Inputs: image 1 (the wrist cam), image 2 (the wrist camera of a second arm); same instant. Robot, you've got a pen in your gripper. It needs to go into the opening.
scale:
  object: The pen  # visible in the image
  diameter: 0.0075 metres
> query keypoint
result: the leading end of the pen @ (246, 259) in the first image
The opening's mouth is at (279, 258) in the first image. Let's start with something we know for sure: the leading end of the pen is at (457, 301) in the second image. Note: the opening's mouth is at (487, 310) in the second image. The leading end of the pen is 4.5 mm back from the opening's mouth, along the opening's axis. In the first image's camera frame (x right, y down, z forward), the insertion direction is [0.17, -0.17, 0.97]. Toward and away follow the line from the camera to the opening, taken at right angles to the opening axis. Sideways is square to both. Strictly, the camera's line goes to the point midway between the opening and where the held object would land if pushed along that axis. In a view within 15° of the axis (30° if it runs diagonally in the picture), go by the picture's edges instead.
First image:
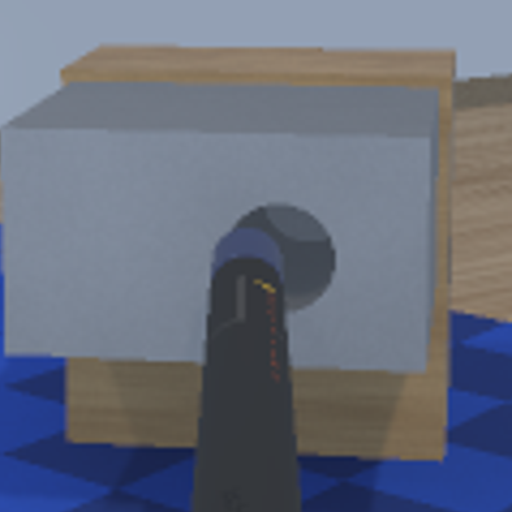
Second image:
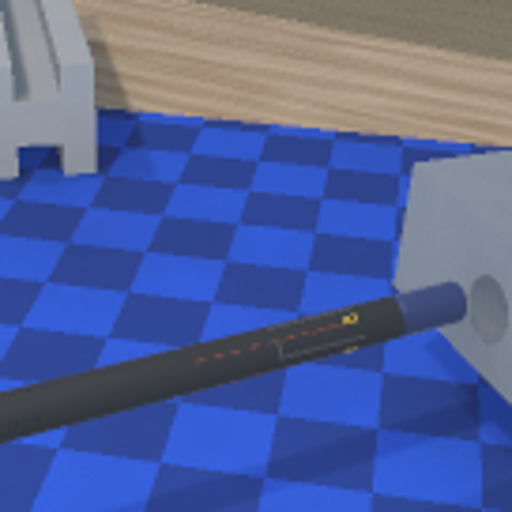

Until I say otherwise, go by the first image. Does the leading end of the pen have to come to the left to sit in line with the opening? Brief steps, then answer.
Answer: Leading end at (246, 259), opening at (279, 258)
Gap along the axis ≈ 4.5 mm
Pushed straight in, it lands at (252, 249)
Its miss has a component of 28.5 px to the left
Scale that way ≈ 9.12 px/mm
Offset = 28.5 / 9.12 = 3.1 mm
=> no
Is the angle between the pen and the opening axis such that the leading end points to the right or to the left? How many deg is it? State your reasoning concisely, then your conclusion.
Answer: Leading end at (246, 259)
50 mm back along its center line: (246, 402)
If it were straight, that would be at (166, 406)
The difference has a component of 69.2 px to the right
At about 12.43 px/mm, that's 69.2 / 12.43 = 5.6 mm
Its tail end leans asin(5.6 / 50) = 6° that way, so its leading end points to the left
=> left, 6°
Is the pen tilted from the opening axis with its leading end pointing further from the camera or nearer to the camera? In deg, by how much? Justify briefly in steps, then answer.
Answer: Leading end at (246, 259)
50 mm back along its center line: (246, 402)
If it were straight, that would be at (166, 406)
The difference has a component of 39.2 px nearer to the camera
At about 11.7 px/mm, that's 39.2 / 11.7 = 3.4 mm
Its tail end leans asin(3.4 / 50) = 4° that way, so its leading end points further from the camera
=> further, 4°
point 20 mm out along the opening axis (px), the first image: (256, 306)
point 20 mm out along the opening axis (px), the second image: (386, 328)
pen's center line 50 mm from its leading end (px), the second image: (206, 365)
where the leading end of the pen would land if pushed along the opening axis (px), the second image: (479, 297)
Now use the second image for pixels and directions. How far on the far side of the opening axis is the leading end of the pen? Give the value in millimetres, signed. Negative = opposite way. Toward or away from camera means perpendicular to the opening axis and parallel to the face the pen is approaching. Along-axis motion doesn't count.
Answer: 1.9
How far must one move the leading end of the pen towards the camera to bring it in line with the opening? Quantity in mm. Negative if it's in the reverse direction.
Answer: 1.9
